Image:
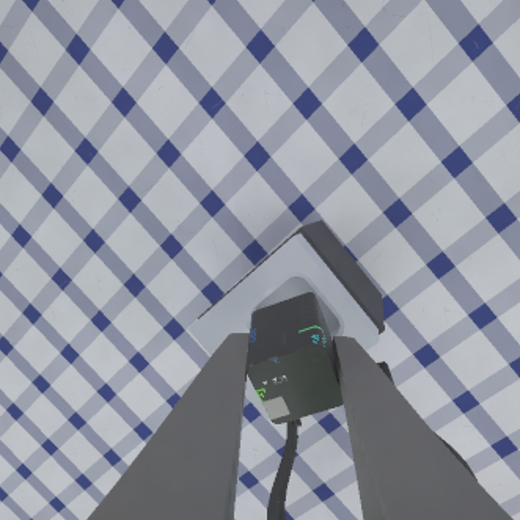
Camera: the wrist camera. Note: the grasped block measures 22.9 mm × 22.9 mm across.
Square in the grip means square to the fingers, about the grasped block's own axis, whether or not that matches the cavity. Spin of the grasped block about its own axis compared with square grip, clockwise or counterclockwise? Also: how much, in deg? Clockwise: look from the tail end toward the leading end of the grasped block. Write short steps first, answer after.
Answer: Across its leading end, its midline runs from [262, 339] to [324, 318]
Square in the fingers, that would run from [259, 327] to [326, 330]
So it's rolled about 23° counterclockwise
Final answer: 23° counterclockwise
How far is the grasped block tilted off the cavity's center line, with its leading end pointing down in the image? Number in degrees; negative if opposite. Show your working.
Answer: Leading end at [293, 329]
30 mm back along its center line: [296, 380]
If it were straight, that would be at [274, 357]
The difference has a component of 22.6 px down in the image
At about 3.29 px/mm, that's 22.6 / 3.29 = 6.9 mm
Its tail end leans asin(6.9 / 30) = 13° that way, so its leading end points up in the image
Final answer: -13
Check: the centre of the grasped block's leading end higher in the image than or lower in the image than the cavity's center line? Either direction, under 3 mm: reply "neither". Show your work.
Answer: Leading end at [293, 329], cavity at [293, 323]
Gap along the axis ≈ 26.0 mm
Pushed straight in, it lands at [304, 311]
Its miss has a component of 12.0 px up in the image
Scale that way ≈ 2.41 px/mm
Offset = 12.0 / 2.41 = 5.0 mm
Final answer: higher
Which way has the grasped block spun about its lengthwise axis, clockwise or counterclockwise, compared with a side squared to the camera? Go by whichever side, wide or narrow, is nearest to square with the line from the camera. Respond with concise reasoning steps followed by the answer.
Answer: Across its leading end, its midline runs from [262, 339] to [324, 318]
Square to the camera, that would run from [260, 331] to [326, 326]
So it's rolled about 17° counterclockwise
Final answer: counterclockwise
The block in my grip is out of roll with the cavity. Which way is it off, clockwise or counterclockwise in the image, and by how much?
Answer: Clockwise, by 21°.
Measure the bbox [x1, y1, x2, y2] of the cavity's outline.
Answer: [243, 271, 345, 371]
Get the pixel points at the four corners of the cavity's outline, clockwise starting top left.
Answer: [243, 316], [297, 271], [345, 329], [289, 371]
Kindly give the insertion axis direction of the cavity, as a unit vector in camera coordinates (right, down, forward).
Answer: [0.20, -0.29, 0.93]
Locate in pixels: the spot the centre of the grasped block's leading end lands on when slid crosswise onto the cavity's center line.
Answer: [280, 342]
